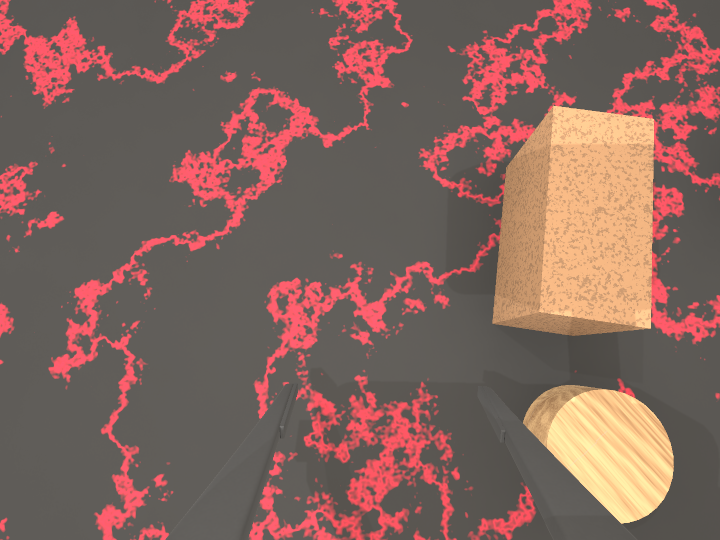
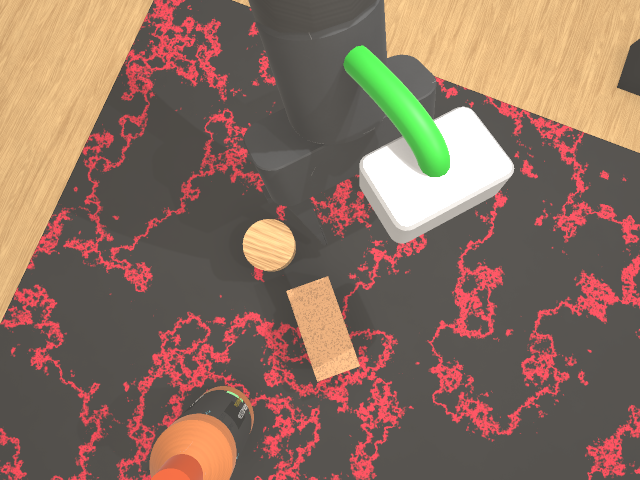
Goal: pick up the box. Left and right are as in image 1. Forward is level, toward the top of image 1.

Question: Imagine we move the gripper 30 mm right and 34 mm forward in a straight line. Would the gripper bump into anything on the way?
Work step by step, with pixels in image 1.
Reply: Path of the gripper's tip: (387, 389) to (461, 301)
Height above the table: 25 mm to 25 mm
After 34 mm, a finger hits the box at (539, 322).
Answer: Yes
